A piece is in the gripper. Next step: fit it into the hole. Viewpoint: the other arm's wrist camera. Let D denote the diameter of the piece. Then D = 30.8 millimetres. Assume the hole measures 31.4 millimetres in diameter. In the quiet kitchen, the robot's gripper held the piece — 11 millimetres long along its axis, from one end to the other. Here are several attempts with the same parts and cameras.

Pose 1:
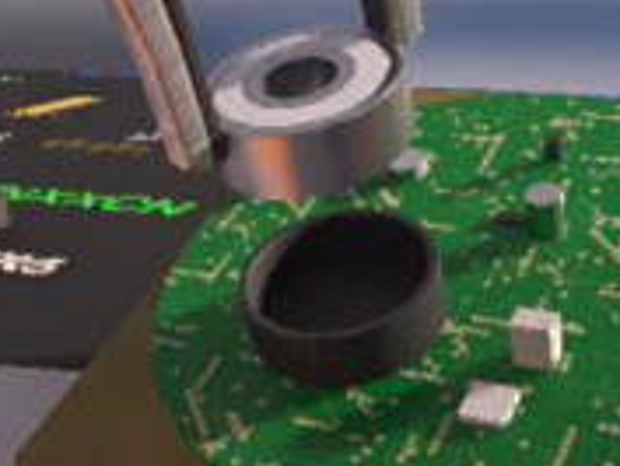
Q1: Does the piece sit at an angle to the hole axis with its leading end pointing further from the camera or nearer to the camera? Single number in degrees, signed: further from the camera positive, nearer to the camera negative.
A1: 0

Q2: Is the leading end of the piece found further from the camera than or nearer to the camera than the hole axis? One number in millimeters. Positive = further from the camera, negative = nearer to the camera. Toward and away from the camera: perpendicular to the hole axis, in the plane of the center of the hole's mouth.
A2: -4.5

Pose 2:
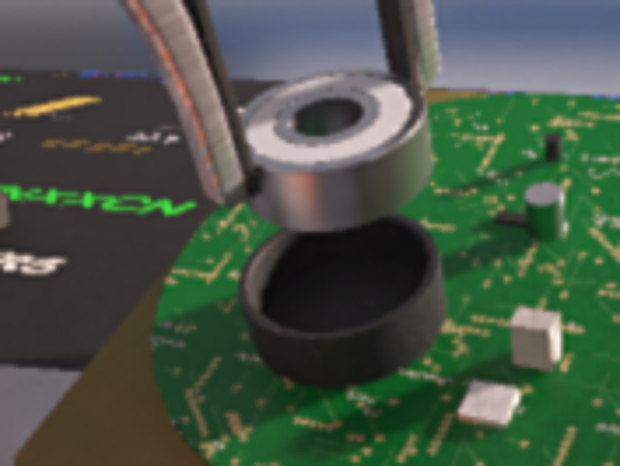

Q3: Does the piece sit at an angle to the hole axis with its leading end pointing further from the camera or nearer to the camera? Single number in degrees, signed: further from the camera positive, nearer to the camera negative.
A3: -1

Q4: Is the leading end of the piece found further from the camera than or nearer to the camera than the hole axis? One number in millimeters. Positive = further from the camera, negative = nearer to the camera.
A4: 0.5

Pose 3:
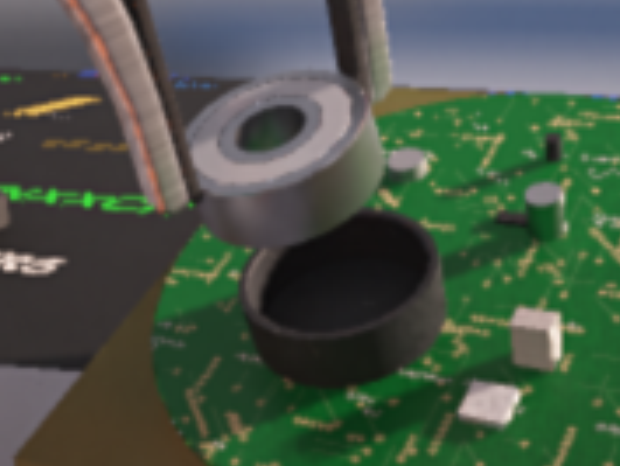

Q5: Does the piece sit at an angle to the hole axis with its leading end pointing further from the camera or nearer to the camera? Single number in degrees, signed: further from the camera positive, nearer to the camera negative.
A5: 2

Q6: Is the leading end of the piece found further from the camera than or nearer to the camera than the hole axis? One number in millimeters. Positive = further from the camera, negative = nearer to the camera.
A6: -1.2

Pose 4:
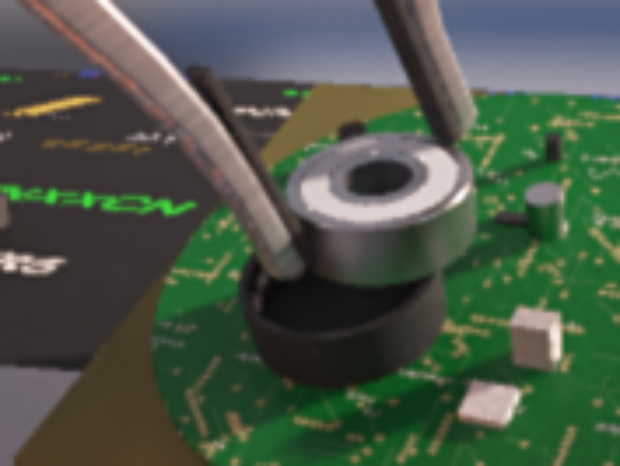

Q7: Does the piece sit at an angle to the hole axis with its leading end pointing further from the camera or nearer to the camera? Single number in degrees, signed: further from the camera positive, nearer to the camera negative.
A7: -3

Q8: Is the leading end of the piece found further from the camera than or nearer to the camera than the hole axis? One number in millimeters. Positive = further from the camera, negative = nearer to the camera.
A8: 1.4

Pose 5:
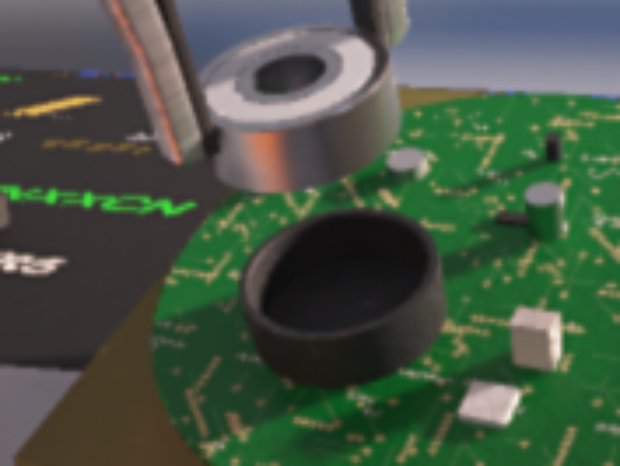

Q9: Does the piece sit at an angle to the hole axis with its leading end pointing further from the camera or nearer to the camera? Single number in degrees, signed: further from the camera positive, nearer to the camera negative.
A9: 0

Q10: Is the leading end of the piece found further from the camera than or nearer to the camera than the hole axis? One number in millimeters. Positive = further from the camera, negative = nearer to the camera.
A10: 0.0

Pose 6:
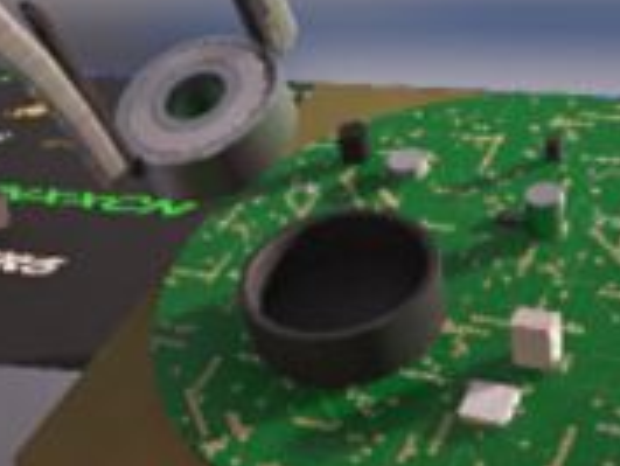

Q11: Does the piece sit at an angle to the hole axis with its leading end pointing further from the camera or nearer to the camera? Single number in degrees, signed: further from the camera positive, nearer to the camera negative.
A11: 11

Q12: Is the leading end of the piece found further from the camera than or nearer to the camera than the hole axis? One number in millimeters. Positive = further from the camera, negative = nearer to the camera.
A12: 28.2

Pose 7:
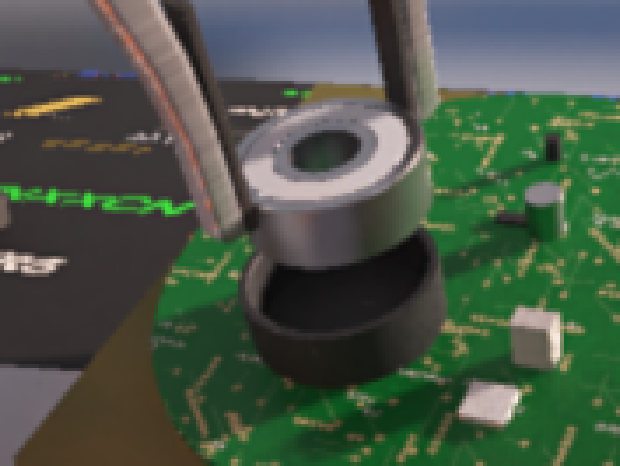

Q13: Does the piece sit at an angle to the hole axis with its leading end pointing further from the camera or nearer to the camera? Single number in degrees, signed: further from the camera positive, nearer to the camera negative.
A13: 0

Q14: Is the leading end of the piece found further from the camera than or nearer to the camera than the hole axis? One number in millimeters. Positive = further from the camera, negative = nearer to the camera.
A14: -3.9

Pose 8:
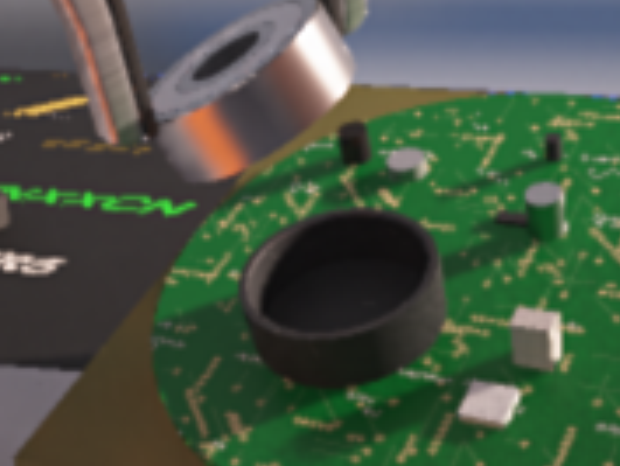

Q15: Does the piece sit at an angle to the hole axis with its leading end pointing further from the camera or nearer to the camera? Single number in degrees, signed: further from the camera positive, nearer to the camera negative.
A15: -10

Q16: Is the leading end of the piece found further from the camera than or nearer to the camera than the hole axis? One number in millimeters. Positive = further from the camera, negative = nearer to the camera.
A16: -4.5
